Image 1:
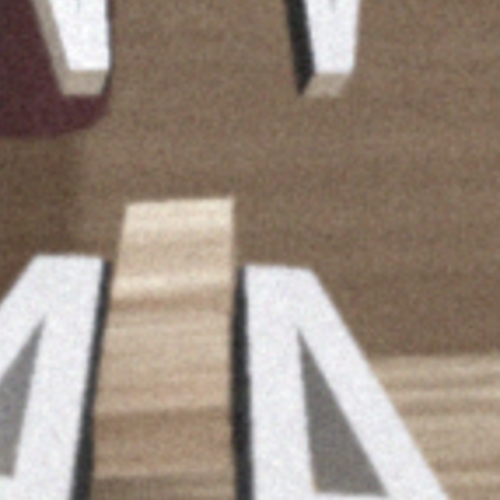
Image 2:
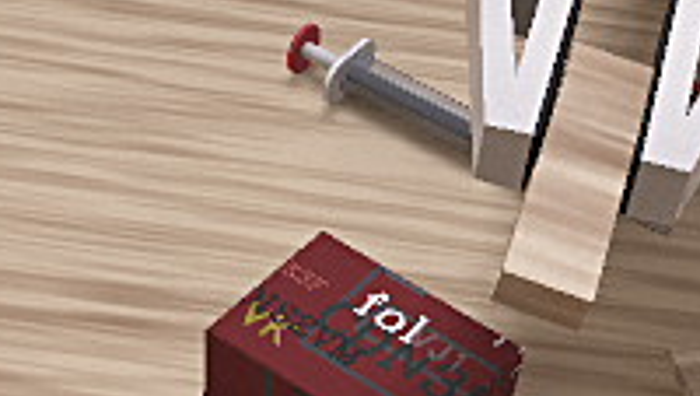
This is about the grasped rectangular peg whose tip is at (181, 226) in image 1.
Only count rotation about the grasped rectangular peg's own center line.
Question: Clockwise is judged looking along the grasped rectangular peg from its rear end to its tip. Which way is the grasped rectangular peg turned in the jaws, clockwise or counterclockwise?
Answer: Counterclockwise
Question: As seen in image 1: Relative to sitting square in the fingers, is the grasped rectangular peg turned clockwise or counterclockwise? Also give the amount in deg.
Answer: Counterclockwise, 7.1°
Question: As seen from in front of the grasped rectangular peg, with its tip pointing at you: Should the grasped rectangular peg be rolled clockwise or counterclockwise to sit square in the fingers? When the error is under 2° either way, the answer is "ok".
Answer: Counterclockwise
